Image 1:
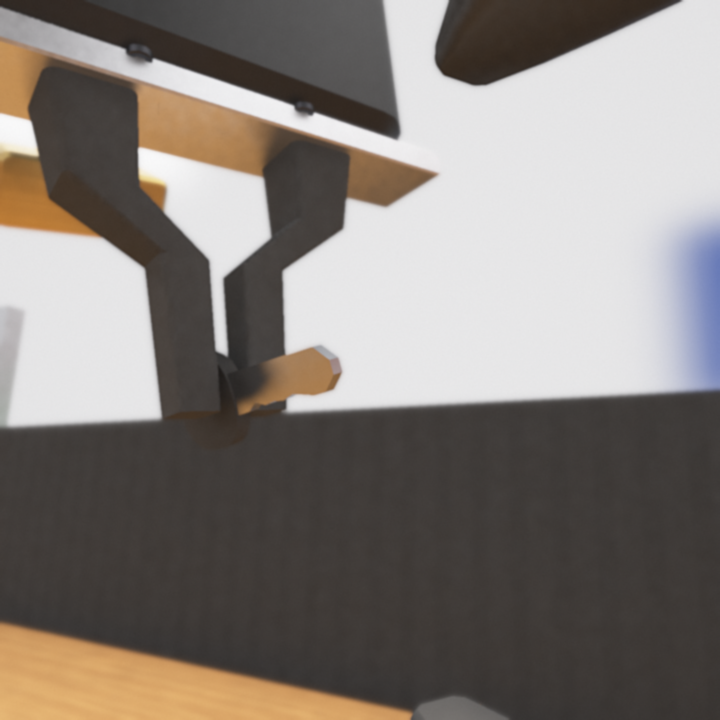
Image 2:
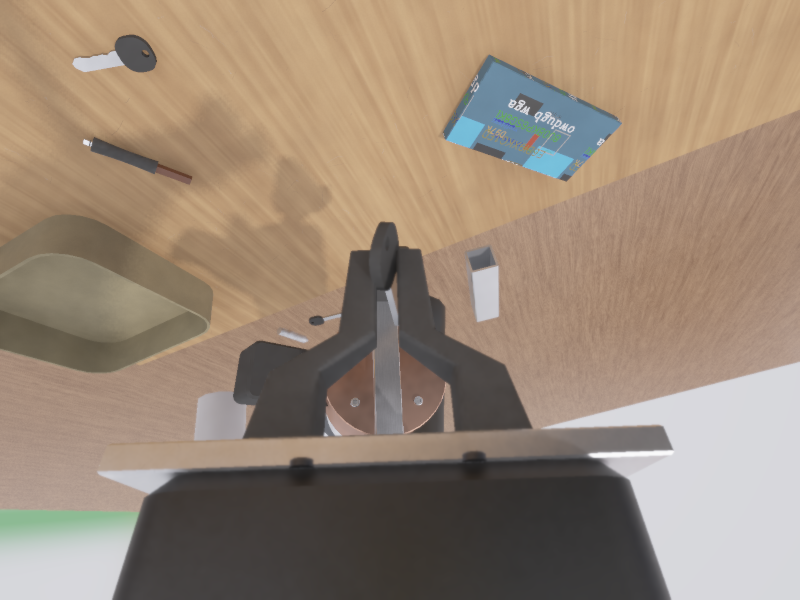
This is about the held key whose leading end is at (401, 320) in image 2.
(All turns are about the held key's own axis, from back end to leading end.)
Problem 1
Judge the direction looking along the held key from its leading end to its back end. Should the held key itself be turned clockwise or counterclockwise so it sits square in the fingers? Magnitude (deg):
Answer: 15 deg clockwise
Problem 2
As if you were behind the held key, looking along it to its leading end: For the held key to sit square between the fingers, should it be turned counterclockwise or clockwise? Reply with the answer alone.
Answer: Counterclockwise
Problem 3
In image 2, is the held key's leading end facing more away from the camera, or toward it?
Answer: Away
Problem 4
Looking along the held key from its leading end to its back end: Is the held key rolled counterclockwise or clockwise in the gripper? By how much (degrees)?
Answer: 15 deg counterclockwise
